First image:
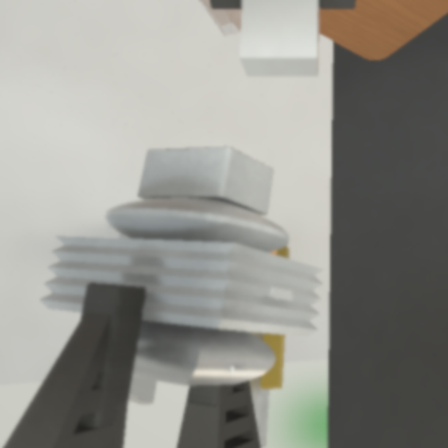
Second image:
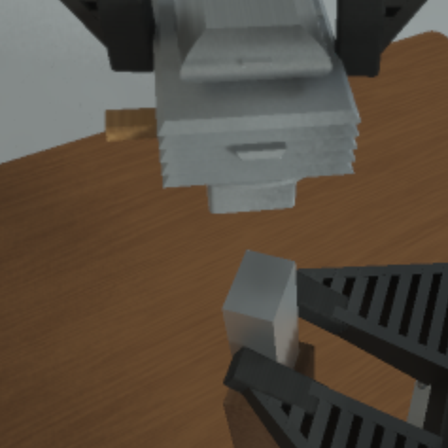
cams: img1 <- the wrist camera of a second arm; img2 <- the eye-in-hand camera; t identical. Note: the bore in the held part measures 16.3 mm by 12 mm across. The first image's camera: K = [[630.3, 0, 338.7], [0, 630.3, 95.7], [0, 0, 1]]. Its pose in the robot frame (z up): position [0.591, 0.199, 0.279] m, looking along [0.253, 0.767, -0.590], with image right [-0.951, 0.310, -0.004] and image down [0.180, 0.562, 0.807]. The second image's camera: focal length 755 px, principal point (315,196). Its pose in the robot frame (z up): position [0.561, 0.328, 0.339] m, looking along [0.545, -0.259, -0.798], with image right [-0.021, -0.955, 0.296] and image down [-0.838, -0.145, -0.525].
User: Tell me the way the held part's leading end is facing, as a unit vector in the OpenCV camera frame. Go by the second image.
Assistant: [-0.07, 0.68, 0.73]
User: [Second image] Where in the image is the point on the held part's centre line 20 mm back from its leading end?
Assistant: (247,100)
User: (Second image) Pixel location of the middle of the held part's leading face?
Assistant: (247,173)
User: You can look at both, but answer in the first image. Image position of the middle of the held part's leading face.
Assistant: (211,159)
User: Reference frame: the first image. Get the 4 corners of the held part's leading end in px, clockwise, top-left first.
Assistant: (144,149), (230,145), (276,169), (196,170)
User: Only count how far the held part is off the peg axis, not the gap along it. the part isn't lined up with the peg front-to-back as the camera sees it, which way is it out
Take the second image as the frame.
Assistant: back, away from the camera
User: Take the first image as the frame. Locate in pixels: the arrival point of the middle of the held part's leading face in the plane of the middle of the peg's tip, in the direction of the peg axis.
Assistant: (216,78)
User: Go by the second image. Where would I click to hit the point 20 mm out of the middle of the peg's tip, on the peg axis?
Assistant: (253,230)
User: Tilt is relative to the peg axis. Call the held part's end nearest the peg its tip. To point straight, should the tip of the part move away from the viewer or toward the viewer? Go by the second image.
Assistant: away
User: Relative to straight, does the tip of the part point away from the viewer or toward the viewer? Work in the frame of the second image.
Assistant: toward
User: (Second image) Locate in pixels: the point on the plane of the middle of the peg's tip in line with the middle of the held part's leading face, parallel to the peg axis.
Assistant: (253,225)
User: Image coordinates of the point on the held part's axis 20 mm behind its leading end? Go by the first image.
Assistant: (194,255)
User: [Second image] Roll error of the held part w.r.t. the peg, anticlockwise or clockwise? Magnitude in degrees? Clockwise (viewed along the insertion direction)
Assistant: 26° anticlockwise
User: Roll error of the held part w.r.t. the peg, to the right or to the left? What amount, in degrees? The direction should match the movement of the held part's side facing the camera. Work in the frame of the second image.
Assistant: 26° right
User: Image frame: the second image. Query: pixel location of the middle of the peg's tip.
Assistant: (259,284)
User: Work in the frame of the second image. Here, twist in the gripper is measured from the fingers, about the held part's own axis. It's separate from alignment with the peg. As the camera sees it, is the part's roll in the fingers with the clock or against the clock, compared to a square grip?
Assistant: against the clock
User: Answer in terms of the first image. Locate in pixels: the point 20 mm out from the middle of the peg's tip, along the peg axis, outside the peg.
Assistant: (277,160)
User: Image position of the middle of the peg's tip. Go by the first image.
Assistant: (280,67)
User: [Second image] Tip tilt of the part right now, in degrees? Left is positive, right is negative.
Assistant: +5°
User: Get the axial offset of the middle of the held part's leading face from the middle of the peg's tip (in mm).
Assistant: 18.4
